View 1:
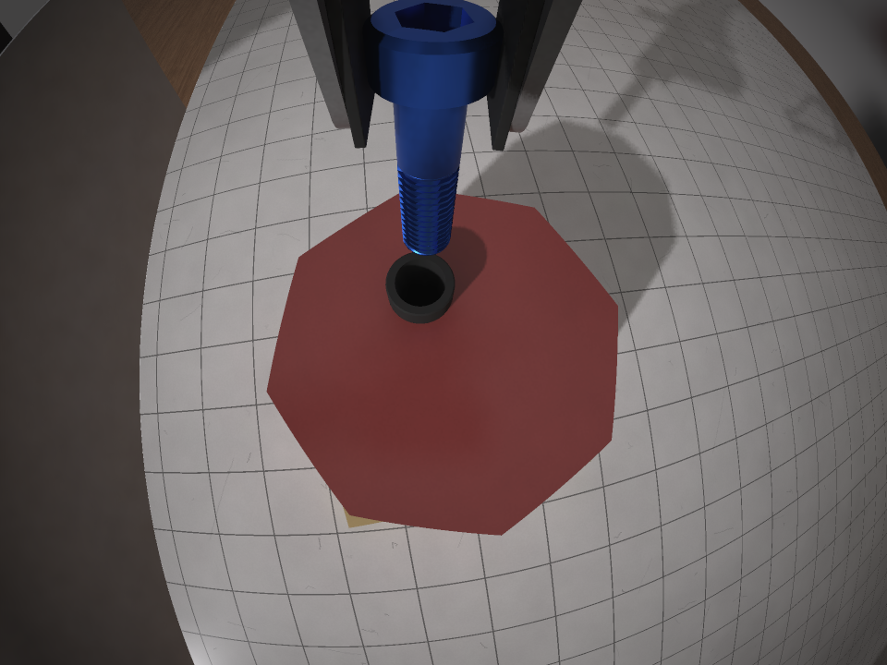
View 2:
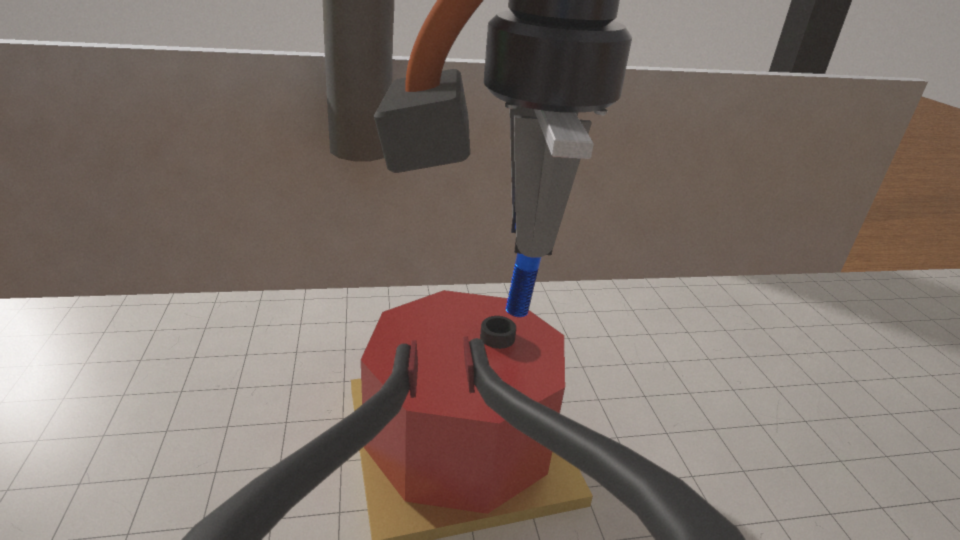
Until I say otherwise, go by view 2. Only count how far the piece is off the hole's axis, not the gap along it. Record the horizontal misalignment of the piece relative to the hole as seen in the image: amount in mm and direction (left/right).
8.1 mm right
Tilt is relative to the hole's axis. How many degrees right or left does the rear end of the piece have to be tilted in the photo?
4° left.
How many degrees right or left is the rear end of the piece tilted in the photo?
4° right.
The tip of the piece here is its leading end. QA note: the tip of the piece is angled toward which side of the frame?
Left
